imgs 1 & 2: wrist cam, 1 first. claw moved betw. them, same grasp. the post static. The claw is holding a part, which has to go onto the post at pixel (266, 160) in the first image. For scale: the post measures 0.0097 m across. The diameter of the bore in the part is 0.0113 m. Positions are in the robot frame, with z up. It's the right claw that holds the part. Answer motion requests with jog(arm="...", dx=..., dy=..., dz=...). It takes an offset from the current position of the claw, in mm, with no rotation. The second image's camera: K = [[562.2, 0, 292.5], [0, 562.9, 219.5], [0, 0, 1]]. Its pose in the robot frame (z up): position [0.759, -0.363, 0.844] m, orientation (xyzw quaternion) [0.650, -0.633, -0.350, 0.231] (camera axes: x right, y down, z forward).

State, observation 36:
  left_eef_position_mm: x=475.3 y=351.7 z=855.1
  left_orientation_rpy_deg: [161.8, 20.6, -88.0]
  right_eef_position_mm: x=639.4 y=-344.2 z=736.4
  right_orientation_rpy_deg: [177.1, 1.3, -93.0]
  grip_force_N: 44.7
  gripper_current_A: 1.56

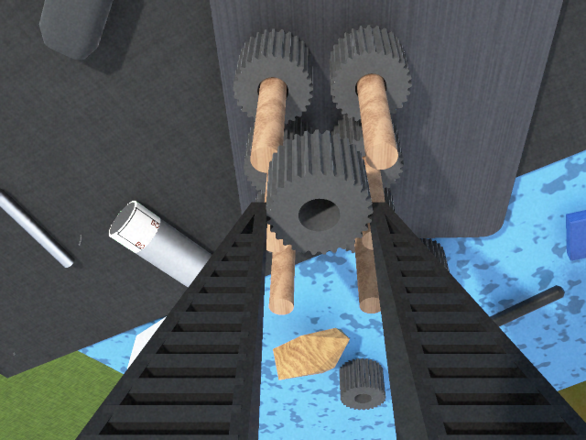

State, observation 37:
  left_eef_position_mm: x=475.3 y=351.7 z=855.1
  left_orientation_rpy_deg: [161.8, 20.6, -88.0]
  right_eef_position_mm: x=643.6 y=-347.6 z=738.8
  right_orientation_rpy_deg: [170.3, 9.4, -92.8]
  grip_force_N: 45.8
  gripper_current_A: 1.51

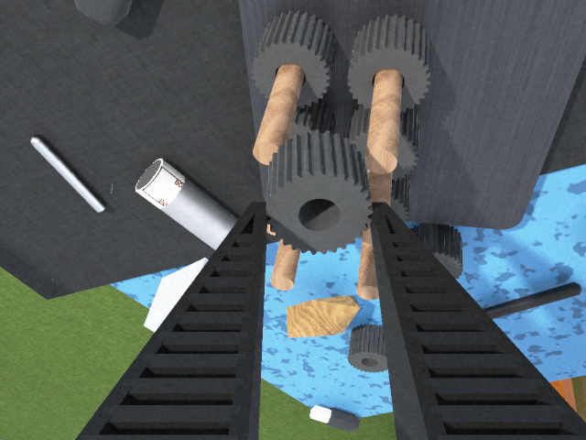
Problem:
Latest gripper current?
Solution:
1.51 A
